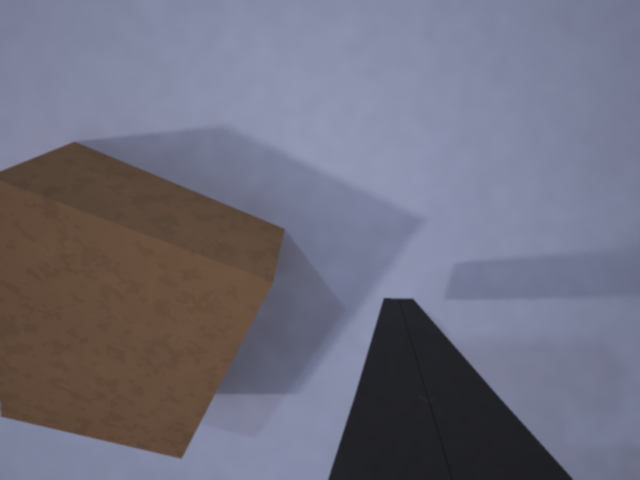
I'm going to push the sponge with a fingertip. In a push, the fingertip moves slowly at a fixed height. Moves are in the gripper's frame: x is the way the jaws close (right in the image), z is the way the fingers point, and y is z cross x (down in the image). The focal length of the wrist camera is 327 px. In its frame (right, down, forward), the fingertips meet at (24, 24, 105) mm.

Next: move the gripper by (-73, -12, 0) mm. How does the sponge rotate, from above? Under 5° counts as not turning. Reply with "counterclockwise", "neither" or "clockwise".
counterclockwise

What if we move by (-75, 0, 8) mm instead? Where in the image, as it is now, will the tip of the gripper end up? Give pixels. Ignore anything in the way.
(169, 294)
